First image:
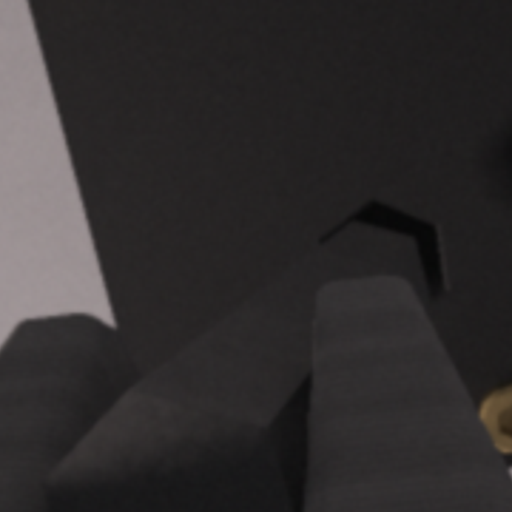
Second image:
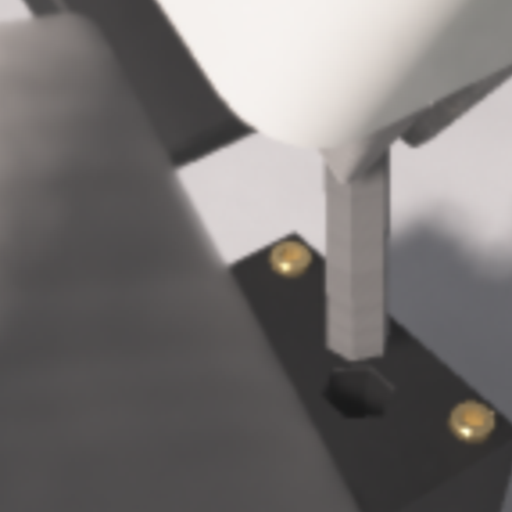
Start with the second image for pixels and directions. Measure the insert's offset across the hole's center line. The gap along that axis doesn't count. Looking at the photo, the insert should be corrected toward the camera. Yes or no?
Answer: Yes
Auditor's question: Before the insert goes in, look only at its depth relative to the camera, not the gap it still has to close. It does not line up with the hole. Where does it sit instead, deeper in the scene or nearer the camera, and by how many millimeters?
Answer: Deeper in the scene, 1.2 mm
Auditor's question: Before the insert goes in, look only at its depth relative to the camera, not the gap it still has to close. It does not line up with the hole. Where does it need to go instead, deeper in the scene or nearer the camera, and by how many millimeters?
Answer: Nearer the camera, 1.2 mm
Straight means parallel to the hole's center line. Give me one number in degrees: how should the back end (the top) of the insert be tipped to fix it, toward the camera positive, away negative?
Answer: +5.4°
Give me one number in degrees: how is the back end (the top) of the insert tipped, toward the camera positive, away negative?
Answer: -5.4°
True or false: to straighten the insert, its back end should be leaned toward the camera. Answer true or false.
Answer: true
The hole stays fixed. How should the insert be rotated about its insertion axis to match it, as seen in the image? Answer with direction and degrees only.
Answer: clockwise 8.0 degrees
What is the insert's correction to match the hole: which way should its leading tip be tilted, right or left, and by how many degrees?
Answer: Left, 6.8 degrees
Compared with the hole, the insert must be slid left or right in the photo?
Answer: Right
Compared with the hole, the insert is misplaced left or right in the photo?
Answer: Left
